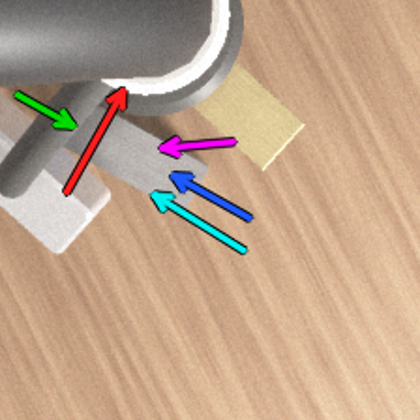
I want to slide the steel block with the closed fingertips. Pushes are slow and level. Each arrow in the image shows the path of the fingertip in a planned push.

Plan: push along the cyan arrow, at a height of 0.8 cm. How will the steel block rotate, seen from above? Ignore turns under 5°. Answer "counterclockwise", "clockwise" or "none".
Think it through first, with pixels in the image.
The push goes from (243, 250) to (154, 195).
In the image, it goes mostly left.
The center of mass is at (132, 153).
The push's line passes below the center of mass.
Pushing left, below the center of mass, turns it clockwise.
Answer: clockwise
